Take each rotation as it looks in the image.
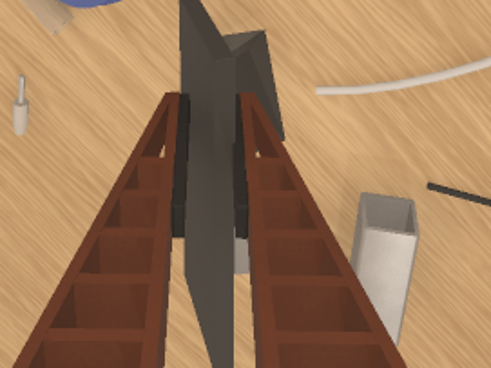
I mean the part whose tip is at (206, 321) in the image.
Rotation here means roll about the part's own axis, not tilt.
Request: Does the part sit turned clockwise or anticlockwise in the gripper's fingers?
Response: Anticlockwise
